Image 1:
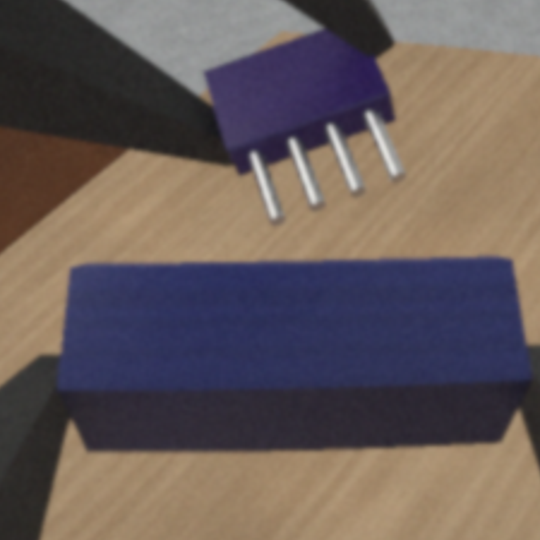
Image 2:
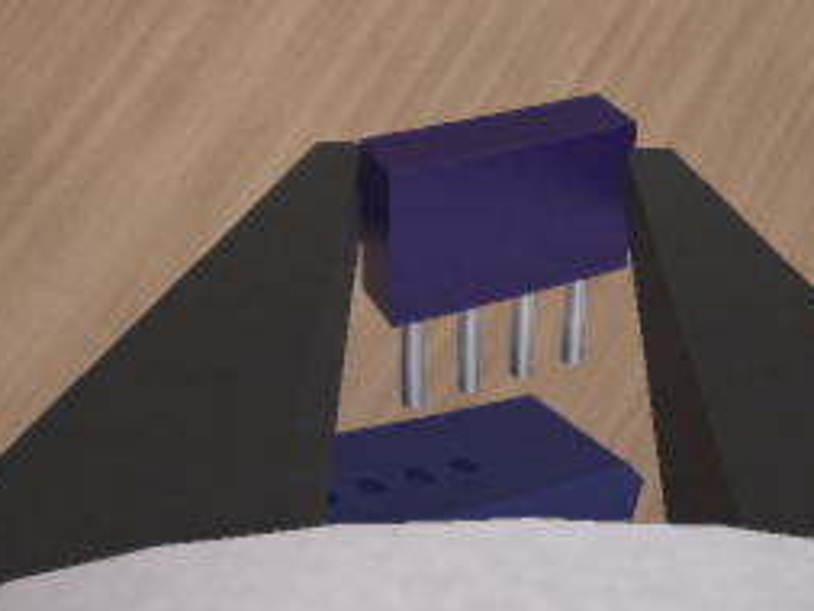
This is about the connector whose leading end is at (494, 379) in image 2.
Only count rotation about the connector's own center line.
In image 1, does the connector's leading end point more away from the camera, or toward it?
Toward

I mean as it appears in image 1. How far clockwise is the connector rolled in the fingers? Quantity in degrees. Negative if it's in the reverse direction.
27

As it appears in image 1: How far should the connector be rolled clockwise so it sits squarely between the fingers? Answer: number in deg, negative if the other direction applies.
-27
